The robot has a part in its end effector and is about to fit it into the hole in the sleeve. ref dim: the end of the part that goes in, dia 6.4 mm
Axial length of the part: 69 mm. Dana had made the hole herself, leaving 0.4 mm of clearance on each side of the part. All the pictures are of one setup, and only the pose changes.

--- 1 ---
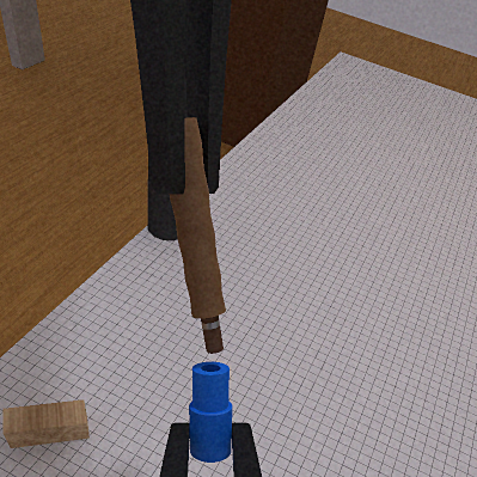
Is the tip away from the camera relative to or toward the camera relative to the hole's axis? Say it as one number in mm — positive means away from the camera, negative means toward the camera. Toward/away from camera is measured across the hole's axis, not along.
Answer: 0.8

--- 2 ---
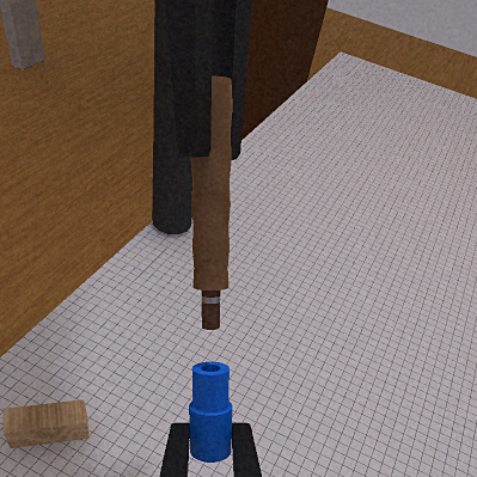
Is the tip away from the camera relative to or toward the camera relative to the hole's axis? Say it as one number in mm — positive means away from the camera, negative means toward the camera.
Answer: 0.0
